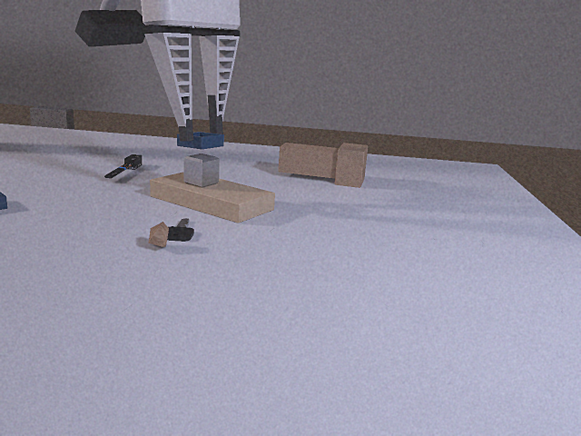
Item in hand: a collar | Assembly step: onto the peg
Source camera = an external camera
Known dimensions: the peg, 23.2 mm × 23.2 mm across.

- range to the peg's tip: 52.4 cm
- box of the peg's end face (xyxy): [186, 153, 216, 159]
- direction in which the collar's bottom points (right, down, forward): [-0.04, 0.97, 0.26]
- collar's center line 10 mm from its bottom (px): x=200, y=135
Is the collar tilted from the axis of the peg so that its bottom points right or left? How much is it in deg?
right, 1 degree
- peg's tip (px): x=201, y=156
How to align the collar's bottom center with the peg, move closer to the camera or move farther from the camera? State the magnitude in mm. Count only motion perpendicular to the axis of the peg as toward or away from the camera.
Hard to tell from this view: somewhere between 17.0 mm closer and 1.0 mm farther. I'd look again from closer, or from another side.
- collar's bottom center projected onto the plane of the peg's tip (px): x=200, y=156
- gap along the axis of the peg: 9.4 mm
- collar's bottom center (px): x=200, y=146
